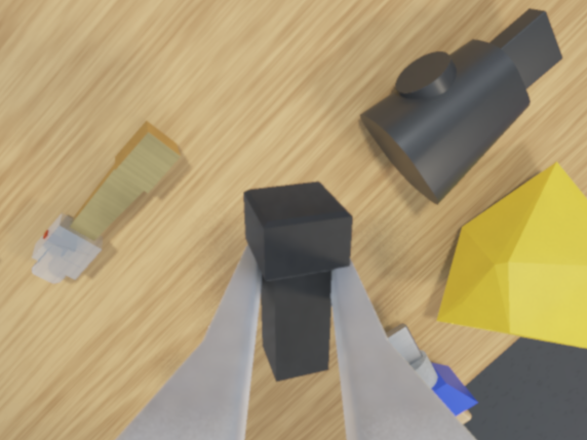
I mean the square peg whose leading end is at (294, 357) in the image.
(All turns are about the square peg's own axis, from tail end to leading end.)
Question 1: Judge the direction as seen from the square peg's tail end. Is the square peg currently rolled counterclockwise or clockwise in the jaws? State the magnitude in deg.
18° counterclockwise
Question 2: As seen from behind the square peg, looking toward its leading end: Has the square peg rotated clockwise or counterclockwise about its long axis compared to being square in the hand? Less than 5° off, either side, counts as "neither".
Counterclockwise
